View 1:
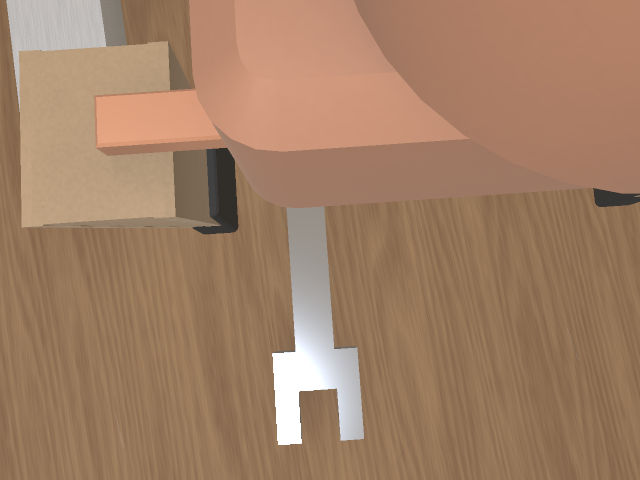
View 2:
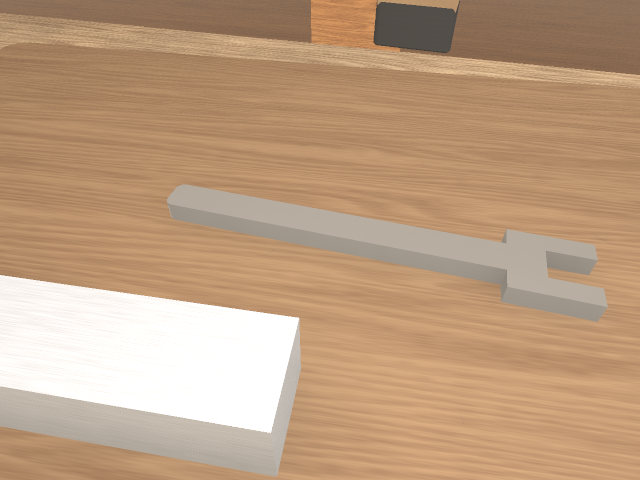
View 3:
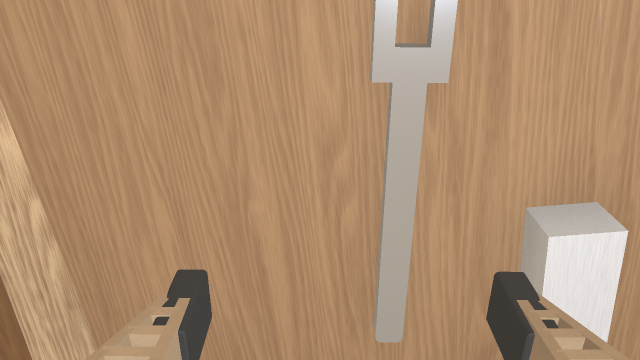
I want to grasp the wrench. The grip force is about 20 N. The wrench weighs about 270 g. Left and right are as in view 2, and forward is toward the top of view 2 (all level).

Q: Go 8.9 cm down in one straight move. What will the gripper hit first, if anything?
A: Nothing
